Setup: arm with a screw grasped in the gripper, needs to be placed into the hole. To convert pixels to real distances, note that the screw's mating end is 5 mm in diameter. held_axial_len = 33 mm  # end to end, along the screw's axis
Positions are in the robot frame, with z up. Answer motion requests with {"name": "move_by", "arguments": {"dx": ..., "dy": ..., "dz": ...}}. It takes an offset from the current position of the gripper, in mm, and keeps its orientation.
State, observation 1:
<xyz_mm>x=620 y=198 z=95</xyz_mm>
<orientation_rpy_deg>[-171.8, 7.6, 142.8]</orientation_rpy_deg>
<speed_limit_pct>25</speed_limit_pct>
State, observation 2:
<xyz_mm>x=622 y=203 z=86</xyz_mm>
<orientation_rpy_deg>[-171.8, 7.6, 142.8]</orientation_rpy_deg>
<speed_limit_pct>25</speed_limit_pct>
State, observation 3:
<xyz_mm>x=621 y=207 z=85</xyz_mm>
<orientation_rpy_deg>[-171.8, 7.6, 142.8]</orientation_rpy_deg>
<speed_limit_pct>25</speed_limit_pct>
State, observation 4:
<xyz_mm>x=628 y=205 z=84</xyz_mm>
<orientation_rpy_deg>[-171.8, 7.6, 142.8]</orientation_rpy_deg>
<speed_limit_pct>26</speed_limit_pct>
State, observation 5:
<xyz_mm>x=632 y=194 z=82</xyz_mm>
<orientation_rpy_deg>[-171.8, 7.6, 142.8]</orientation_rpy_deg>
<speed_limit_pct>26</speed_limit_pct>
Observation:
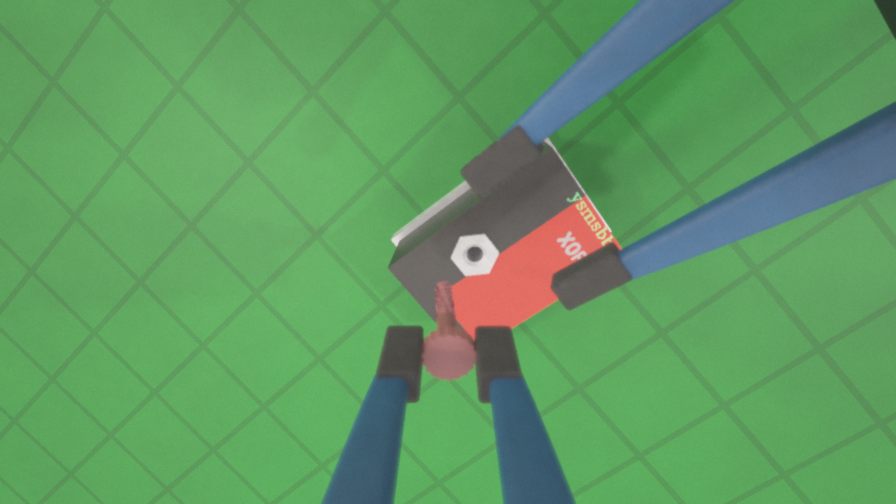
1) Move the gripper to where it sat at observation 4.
{"name": "move_by", "arguments": {"dx": -4, "dy": 11, "dz": 2}}

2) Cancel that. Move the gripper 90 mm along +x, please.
{"name": "move_by", "arguments": {"dx": 90, "dy": 0, "dz": 0}}
